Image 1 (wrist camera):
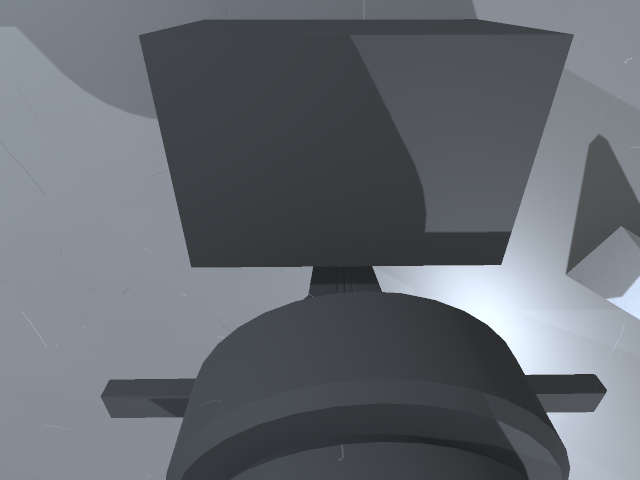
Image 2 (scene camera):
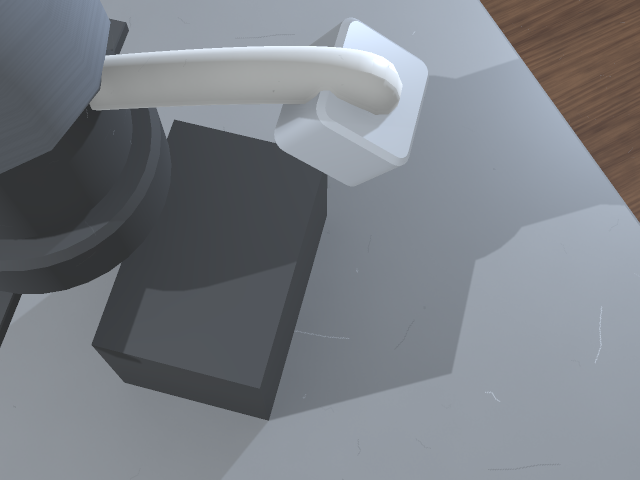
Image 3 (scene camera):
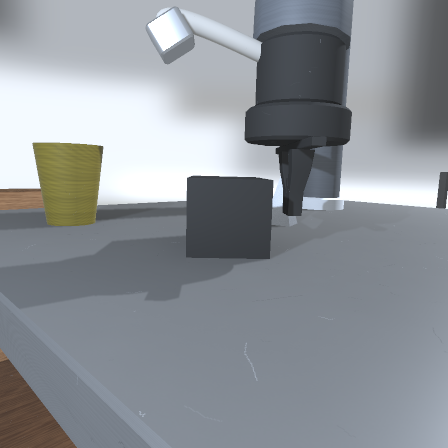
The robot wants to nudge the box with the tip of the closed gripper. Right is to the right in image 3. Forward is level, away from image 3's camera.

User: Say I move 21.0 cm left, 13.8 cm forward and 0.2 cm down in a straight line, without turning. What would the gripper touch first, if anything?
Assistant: The box
